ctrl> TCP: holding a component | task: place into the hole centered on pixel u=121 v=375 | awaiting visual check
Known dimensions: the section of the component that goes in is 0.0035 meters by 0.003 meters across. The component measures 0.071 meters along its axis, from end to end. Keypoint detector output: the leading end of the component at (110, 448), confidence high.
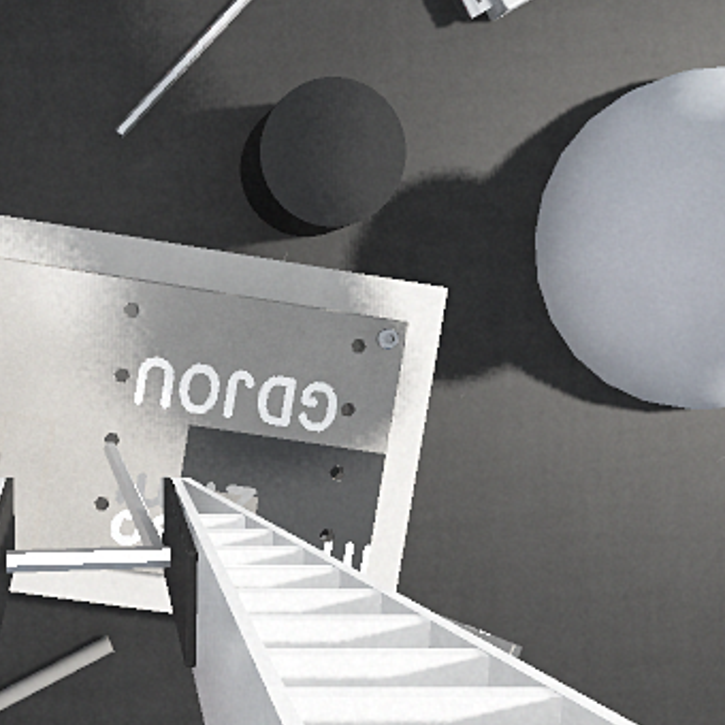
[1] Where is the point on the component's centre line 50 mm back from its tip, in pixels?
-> (141, 516)
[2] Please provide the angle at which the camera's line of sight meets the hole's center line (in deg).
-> 6°
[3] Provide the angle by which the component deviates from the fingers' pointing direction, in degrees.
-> 5°
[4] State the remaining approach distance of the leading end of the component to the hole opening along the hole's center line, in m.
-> Hard to tell when looking along the axis: about 0.016 to 0.040 m. A side view would help.
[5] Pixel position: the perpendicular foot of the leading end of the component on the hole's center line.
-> (131, 379)
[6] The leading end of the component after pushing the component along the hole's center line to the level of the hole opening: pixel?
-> (103, 436)
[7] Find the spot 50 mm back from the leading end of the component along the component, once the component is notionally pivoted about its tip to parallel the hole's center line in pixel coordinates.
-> (131, 484)
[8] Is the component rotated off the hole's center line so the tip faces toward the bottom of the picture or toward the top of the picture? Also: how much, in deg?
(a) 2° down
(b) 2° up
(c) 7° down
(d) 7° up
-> d
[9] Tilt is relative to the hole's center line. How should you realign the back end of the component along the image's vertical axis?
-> Tilt it up
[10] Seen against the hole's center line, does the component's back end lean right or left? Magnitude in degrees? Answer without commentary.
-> Right, 2°
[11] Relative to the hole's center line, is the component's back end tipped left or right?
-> Right
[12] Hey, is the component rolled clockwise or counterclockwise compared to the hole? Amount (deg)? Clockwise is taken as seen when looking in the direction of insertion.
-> Unclear from this view: probably between 5° clockwise and 33° counterclockwise. I'd look again from closer, or from another side.
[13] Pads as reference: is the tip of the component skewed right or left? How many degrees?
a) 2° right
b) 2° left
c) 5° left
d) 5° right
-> c
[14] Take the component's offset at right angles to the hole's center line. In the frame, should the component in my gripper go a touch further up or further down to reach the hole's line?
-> up
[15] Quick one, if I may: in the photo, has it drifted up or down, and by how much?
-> Down, 16 mm
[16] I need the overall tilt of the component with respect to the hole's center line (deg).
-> 7°
